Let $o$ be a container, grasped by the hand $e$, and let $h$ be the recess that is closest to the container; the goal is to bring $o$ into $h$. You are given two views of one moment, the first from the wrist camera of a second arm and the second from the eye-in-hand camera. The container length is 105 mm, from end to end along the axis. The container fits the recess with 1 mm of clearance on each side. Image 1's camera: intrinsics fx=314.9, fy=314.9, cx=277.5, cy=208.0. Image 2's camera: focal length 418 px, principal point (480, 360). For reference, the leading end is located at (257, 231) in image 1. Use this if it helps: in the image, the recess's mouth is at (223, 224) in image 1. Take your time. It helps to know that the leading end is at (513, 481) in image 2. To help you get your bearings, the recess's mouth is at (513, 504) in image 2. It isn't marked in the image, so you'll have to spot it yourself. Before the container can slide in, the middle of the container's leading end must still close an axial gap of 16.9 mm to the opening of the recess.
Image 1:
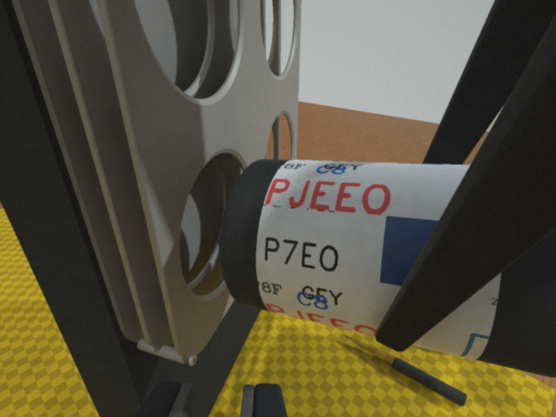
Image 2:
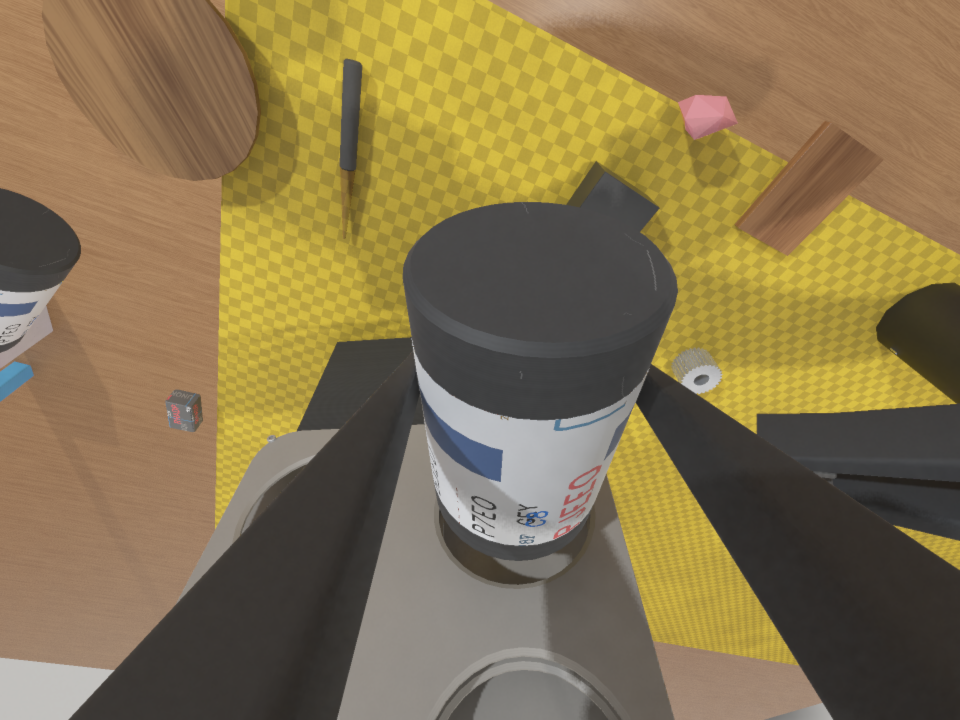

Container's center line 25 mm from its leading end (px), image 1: (311, 238)
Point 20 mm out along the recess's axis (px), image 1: (264, 231)
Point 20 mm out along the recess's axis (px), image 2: (511, 477)
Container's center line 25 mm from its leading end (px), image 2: (516, 447)
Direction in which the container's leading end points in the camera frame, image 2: [0.00, 0.71, 0.70]
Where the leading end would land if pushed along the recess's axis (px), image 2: (514, 504)
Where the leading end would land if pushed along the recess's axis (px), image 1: (223, 225)
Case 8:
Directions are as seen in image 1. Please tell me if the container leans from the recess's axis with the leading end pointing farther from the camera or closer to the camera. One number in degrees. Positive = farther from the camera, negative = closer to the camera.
+7
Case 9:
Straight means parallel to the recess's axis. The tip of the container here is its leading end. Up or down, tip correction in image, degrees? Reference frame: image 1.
Up 2°
